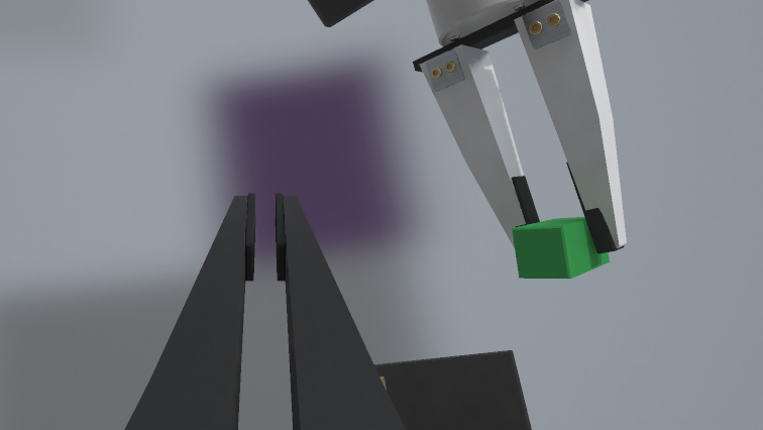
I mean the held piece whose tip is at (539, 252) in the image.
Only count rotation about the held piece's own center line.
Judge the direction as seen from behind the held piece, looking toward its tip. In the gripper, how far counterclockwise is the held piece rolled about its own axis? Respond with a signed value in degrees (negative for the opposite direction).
9

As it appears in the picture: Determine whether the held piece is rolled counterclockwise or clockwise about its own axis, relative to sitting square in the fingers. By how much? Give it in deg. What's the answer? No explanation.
clockwise, 9°

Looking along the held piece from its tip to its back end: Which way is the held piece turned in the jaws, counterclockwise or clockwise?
clockwise

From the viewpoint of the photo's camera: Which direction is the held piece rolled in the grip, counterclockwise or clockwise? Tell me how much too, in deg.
clockwise, 9°
